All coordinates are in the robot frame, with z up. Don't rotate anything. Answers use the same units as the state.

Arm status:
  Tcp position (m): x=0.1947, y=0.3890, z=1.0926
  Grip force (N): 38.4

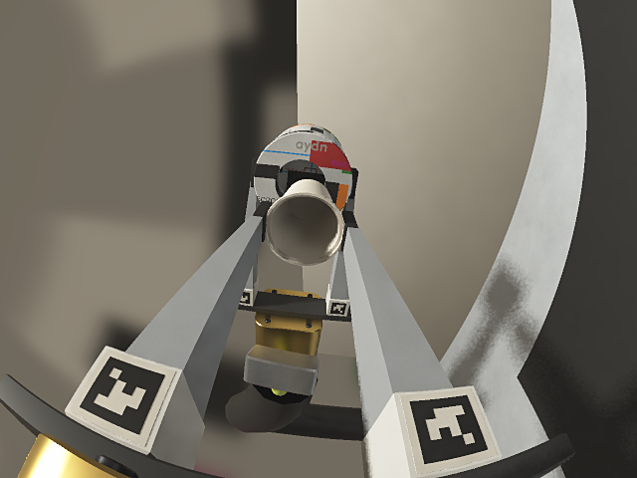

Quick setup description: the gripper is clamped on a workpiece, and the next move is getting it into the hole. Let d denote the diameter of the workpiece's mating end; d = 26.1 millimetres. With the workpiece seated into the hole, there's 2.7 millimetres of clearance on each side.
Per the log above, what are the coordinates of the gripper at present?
x=0.1947, y=0.3890, z=1.0926
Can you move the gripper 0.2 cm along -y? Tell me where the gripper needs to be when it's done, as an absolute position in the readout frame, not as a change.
x=0.1947, y=0.3870, z=1.0926
